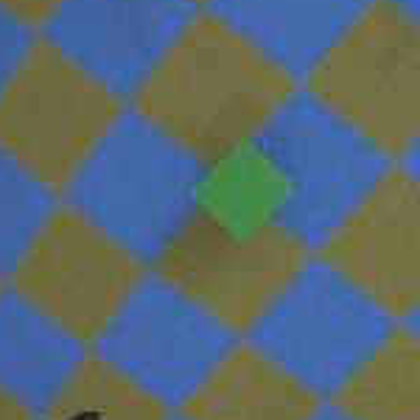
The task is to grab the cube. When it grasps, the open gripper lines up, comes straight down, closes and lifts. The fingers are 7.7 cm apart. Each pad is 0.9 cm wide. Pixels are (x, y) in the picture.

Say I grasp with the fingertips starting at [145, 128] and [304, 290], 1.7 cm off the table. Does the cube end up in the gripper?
Yes.
